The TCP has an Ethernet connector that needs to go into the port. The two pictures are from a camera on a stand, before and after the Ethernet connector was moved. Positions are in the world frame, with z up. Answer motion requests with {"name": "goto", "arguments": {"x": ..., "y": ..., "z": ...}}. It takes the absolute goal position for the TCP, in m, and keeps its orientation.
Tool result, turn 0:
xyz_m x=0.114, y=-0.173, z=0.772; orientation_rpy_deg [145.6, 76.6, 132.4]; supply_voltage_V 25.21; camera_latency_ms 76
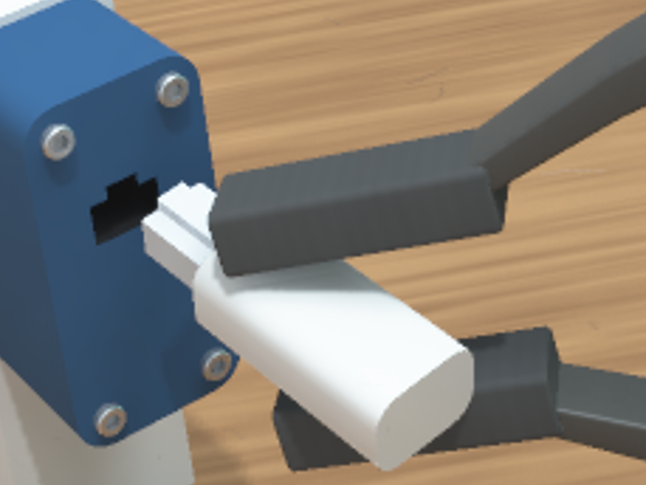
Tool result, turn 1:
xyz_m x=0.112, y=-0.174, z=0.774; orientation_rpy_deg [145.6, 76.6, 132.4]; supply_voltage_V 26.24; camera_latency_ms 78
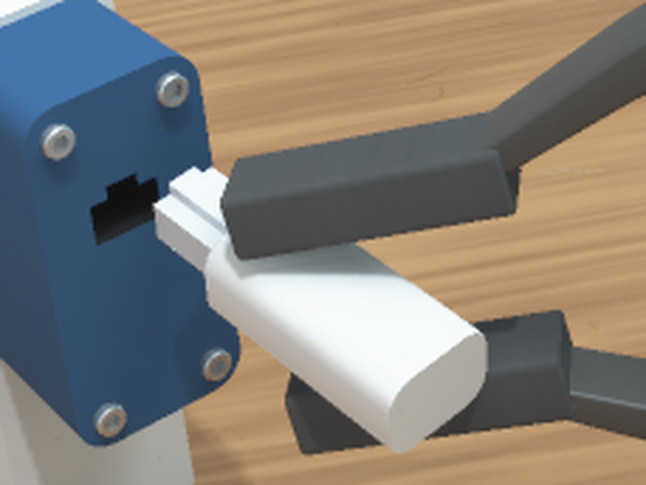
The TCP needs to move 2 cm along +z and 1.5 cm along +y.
{"name": "goto", "arguments": {"x": 0.112, "y": -0.159, "z": 0.794}}
